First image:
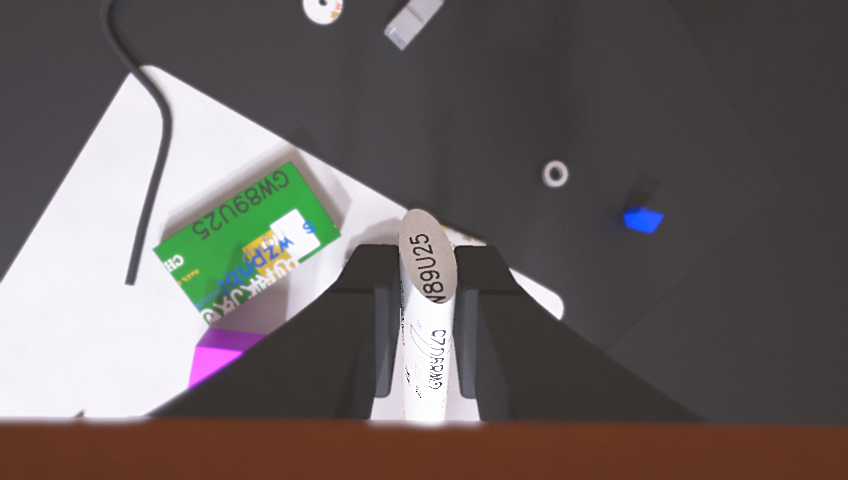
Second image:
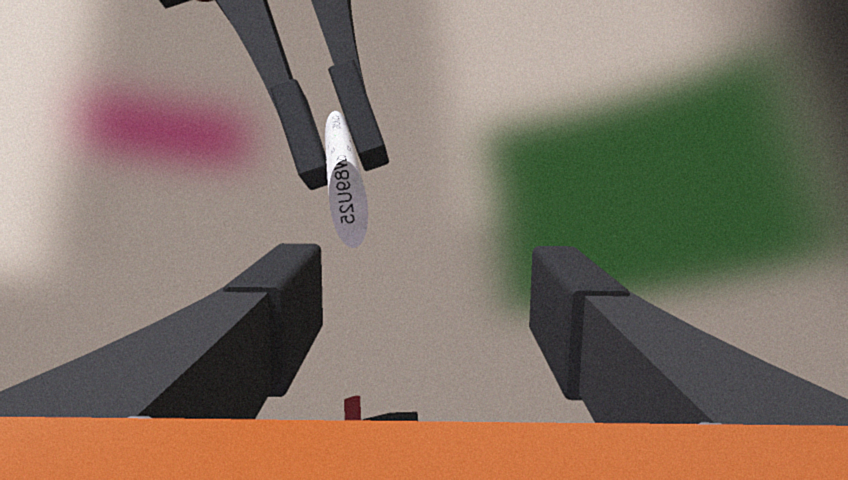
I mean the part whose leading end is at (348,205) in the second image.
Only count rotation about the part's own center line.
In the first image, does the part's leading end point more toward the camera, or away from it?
Away

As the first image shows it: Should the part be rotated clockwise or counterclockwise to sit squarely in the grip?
Clockwise
